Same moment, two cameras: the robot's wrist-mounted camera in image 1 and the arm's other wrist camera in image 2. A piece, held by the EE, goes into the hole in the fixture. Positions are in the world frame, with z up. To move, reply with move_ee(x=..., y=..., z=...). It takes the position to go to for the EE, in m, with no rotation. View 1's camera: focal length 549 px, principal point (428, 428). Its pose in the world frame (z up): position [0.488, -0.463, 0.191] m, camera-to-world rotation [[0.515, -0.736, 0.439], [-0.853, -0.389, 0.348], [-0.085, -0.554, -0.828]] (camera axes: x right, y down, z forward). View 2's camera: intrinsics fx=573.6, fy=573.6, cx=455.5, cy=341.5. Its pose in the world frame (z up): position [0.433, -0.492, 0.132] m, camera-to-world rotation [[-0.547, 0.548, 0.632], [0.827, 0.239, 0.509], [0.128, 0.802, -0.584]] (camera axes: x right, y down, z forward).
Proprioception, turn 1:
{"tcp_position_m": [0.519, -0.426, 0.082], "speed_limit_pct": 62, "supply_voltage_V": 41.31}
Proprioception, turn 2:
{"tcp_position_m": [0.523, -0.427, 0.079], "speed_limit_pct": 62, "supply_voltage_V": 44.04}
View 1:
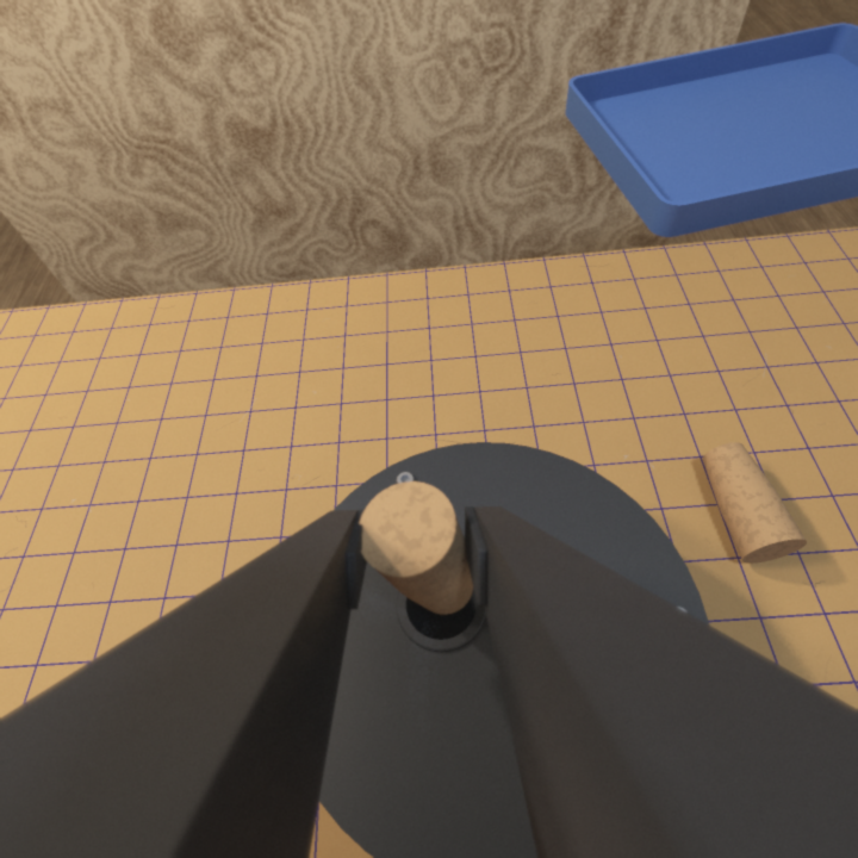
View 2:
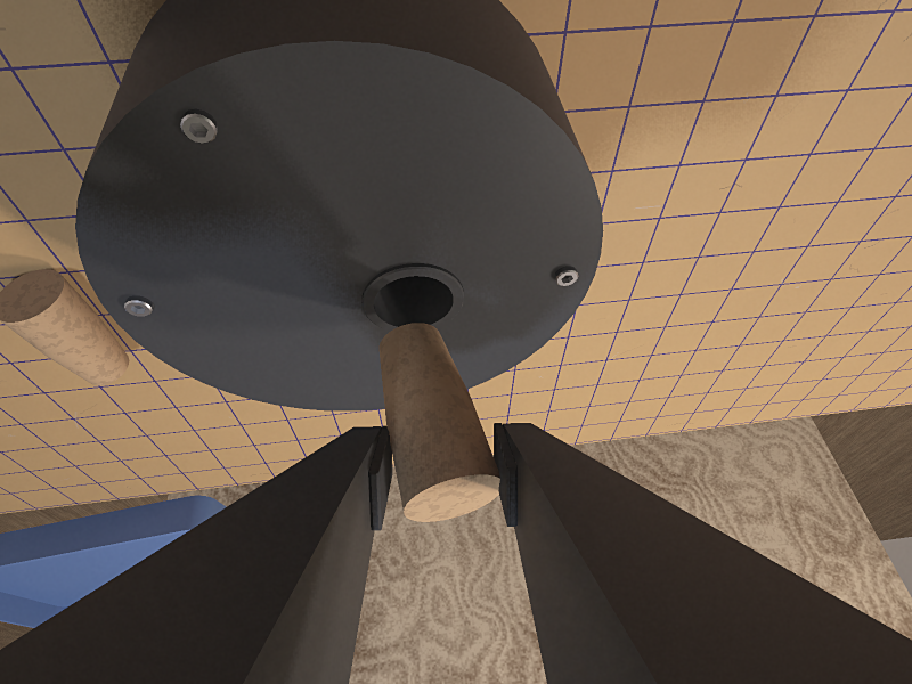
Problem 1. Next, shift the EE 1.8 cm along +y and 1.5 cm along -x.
move_ee(x=0.508, y=-0.409, z=0.079)

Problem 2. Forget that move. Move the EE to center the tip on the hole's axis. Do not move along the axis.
move_ee(x=0.521, y=-0.426, z=0.079)
